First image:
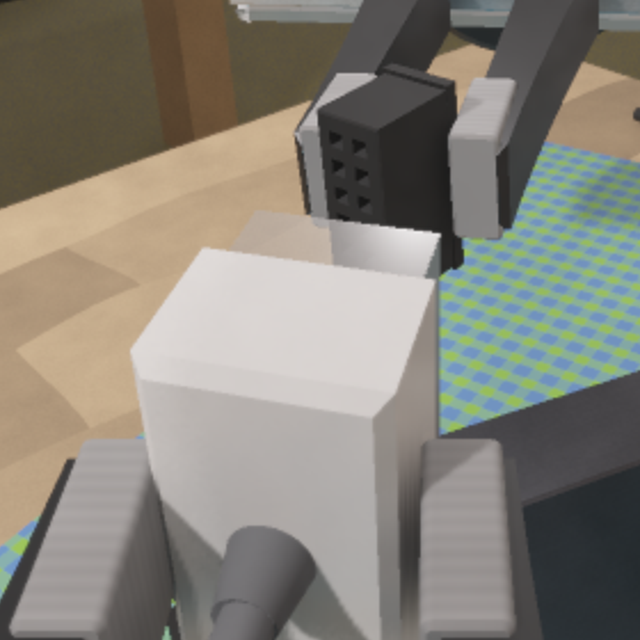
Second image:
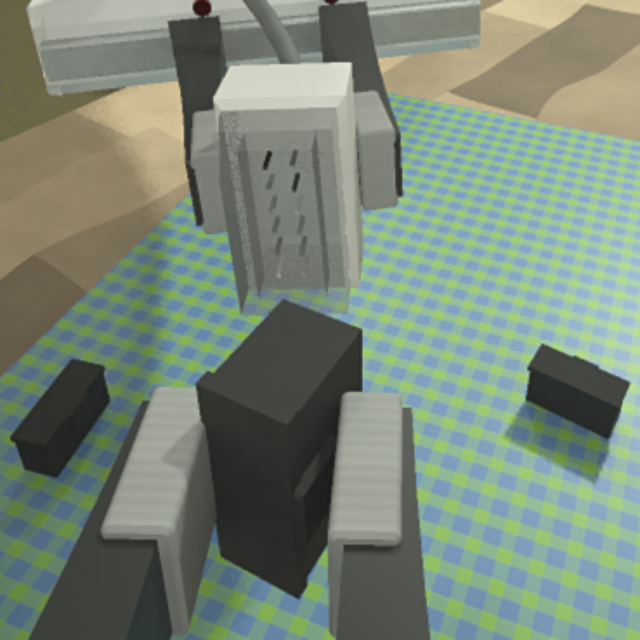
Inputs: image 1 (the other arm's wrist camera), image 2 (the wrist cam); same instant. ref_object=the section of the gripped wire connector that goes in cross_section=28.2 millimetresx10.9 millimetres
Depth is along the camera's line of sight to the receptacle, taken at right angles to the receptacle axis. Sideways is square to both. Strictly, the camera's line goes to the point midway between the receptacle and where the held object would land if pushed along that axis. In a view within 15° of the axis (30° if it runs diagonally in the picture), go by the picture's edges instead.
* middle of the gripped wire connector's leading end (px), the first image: (354,213)
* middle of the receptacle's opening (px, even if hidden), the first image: (353,364)
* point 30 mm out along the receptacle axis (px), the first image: (419,206)
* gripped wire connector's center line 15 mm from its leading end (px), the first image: (424,168)
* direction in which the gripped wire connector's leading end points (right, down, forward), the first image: [-0.62, 0.35, -0.70]
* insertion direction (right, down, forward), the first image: [-0.22, 0.45, -0.87]
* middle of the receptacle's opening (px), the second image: (283,228)
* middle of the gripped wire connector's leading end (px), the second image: (325,396)
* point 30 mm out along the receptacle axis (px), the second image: (249,364)
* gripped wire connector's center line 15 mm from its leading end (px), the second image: (255,490)
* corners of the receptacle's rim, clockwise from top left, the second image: (236,151), (311,149), (326,298), (258,300)
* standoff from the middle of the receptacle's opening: 31.9 mm
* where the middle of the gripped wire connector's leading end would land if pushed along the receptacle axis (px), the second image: (344,246)
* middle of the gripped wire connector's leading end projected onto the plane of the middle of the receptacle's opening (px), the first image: (269,378)
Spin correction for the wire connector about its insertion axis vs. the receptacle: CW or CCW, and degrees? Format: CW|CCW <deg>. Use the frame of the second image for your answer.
CCW 3.8
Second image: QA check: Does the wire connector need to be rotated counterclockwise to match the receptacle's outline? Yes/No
Yes
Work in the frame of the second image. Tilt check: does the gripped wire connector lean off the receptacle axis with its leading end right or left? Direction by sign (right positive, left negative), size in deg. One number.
25.2
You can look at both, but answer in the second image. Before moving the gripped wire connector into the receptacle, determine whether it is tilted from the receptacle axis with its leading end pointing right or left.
right
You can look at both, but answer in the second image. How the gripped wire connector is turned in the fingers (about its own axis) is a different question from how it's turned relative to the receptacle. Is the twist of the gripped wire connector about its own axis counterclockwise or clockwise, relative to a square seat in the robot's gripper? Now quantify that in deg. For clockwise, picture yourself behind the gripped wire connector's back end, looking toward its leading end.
counterclockwise, 0.5 degrees
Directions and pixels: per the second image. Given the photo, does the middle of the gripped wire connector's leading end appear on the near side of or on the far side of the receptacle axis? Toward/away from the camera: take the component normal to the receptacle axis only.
far side
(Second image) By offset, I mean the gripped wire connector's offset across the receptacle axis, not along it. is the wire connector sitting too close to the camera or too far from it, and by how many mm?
too far from the camera, 1.5 mm
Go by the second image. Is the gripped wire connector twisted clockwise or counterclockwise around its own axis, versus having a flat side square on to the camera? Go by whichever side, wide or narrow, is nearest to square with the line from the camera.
counterclockwise
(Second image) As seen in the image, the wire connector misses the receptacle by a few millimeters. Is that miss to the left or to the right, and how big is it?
To the right, 10.2 mm
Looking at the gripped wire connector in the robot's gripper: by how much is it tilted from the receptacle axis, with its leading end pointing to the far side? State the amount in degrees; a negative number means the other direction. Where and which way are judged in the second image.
-6.8
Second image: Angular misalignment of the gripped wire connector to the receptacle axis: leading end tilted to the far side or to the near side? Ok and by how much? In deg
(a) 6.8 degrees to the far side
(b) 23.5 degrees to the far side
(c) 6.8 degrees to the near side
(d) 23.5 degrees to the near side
c
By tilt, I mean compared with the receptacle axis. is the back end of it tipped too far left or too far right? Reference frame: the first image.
right
